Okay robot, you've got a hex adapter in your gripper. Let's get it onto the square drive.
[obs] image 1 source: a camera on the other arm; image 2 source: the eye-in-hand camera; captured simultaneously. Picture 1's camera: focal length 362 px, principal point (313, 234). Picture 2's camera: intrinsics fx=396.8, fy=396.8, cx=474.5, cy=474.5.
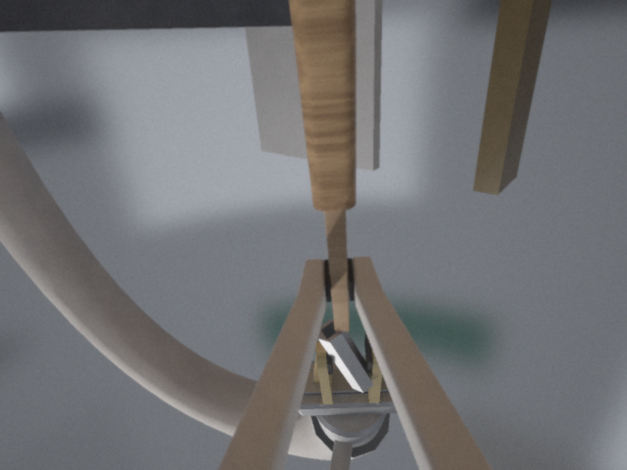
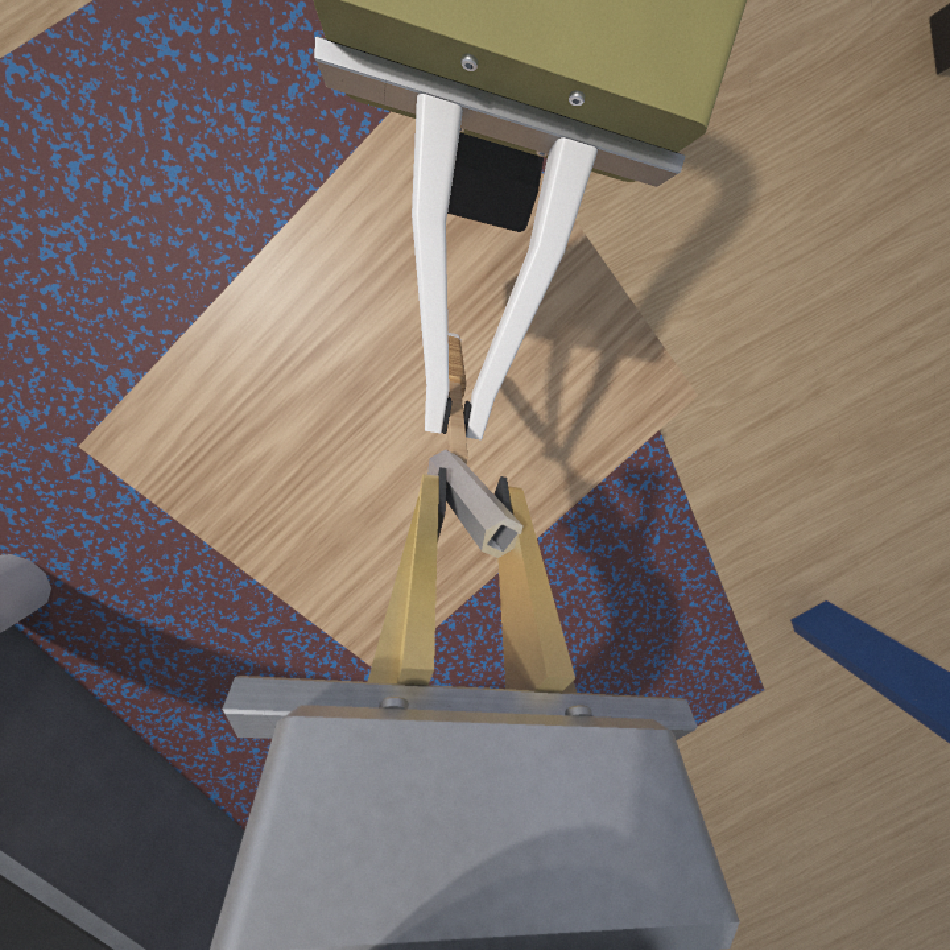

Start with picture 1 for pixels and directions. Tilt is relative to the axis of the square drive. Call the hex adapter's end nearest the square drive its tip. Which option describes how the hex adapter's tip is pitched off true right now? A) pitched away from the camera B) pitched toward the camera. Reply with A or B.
A
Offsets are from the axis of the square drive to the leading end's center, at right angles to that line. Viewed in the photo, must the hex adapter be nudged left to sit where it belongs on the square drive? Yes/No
No
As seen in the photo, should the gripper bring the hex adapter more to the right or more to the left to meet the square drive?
It should bring it more to the right.
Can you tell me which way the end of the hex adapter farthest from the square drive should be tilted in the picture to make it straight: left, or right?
Left
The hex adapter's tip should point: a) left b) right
b
